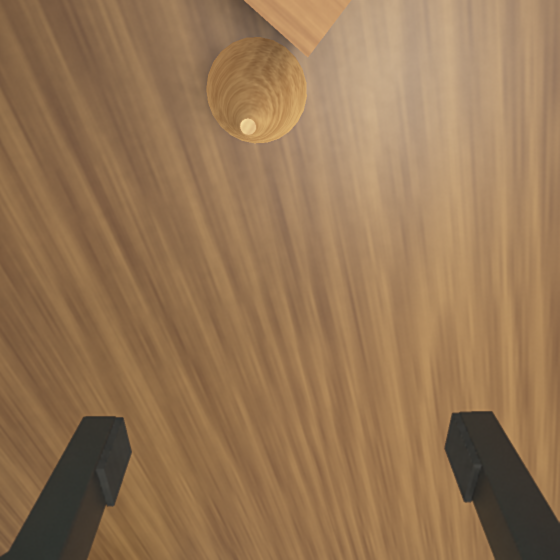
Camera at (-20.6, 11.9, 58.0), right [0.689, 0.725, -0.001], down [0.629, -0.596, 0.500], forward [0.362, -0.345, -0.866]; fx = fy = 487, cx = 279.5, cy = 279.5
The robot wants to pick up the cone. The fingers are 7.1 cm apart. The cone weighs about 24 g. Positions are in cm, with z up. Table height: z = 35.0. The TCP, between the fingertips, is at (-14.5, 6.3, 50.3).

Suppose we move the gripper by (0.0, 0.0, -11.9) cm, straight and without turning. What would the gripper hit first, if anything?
Nothing

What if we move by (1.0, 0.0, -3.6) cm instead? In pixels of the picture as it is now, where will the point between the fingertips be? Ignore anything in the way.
(310, 357)

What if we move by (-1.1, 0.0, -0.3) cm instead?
(253, 395)

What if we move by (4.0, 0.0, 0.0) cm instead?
(395, 513)

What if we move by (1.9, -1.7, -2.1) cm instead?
(288, 438)

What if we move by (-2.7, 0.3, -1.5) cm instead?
(216, 313)

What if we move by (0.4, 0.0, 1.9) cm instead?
(301, 518)

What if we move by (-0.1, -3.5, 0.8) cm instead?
(175, 530)

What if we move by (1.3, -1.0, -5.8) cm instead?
(289, 336)
